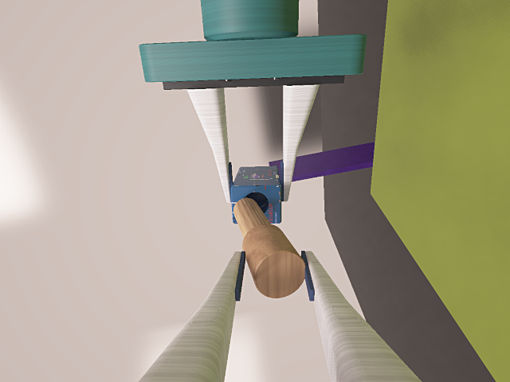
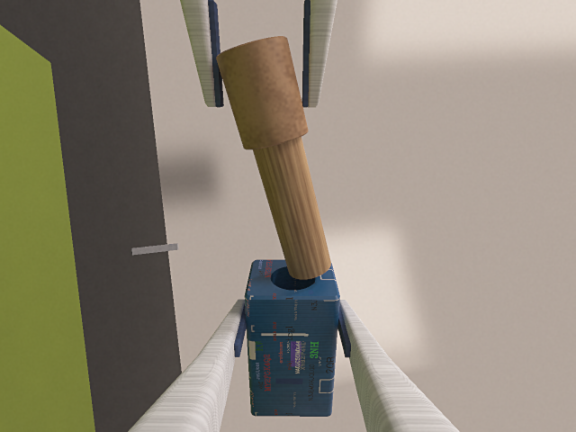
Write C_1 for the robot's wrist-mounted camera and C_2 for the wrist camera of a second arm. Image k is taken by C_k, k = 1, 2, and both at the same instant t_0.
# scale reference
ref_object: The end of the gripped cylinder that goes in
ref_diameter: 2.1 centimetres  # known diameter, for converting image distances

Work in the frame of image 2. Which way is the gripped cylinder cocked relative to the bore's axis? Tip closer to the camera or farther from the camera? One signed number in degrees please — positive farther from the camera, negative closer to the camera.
1

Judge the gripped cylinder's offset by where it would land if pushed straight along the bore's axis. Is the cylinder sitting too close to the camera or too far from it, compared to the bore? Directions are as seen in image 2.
Too far

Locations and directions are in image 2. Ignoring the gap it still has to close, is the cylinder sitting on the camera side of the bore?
No

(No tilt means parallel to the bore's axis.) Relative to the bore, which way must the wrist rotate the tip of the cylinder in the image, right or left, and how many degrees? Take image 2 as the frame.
Left, 15 degrees

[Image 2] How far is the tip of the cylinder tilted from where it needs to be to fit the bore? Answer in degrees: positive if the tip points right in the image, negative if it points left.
+15°

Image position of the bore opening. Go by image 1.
[255, 204]

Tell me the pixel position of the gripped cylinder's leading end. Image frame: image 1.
[246, 209]

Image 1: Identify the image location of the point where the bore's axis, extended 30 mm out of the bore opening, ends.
[254, 218]

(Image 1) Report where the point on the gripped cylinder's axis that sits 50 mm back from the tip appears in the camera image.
[259, 235]

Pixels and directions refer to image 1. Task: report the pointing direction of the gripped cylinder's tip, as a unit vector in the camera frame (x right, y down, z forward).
[-0.21, -0.28, 0.94]

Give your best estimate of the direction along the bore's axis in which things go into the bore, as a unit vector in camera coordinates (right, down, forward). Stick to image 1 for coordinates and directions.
[0.04, -0.30, 0.95]

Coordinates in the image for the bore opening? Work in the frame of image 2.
[292, 277]

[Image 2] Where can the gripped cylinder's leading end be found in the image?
[309, 266]

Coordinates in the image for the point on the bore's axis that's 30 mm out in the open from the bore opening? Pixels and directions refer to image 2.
[293, 218]

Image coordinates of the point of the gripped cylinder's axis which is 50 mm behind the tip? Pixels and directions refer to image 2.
[283, 167]

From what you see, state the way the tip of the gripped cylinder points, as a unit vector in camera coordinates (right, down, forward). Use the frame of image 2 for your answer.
[0.25, 0.90, 0.35]

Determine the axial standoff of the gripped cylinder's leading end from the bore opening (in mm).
3.8 mm

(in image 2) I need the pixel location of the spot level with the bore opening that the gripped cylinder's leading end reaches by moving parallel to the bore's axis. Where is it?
[309, 273]

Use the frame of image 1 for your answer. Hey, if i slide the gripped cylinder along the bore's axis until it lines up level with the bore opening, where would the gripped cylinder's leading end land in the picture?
[246, 208]

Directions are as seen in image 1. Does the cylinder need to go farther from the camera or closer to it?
Closer to the camera, by 5.0 mm.

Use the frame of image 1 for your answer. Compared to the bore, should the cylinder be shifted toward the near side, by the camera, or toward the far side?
Toward the near side, 5.0 mm.

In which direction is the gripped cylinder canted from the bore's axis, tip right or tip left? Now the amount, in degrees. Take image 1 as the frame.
Left, 14°

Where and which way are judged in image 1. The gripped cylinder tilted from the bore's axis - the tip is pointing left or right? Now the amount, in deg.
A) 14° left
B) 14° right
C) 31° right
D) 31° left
A
